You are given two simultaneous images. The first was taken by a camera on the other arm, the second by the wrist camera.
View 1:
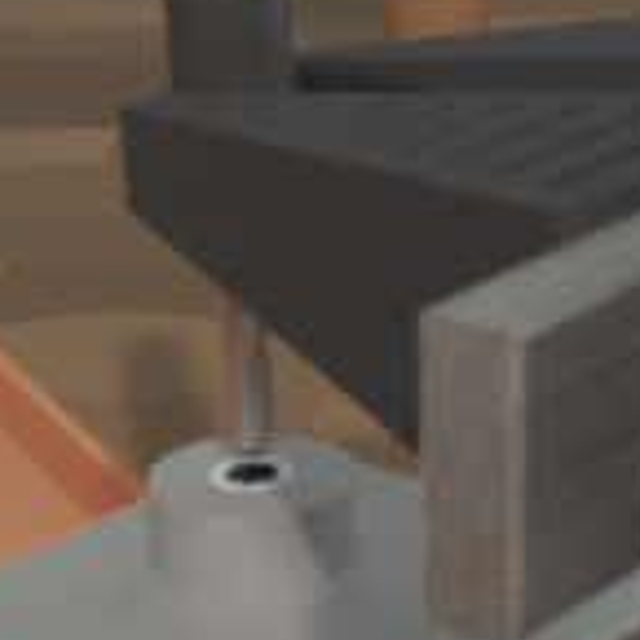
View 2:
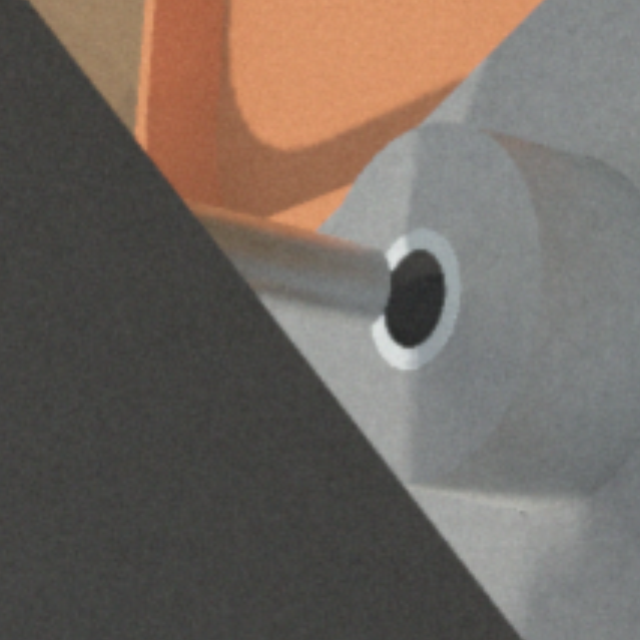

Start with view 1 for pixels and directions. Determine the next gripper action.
It's lined up and straight, so slide it straight in.
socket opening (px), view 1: (251, 473)
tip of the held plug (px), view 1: (252, 448)
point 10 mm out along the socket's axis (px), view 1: (245, 358)
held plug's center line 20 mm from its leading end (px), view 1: (239, 209)
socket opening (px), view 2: (414, 298)
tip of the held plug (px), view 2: (375, 290)
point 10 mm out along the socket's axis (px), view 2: (228, 254)
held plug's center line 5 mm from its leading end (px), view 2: (282, 267)
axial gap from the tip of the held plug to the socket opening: 2.2 mm
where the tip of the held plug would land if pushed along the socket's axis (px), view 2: (416, 299)
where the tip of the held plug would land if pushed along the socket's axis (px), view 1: (253, 473)
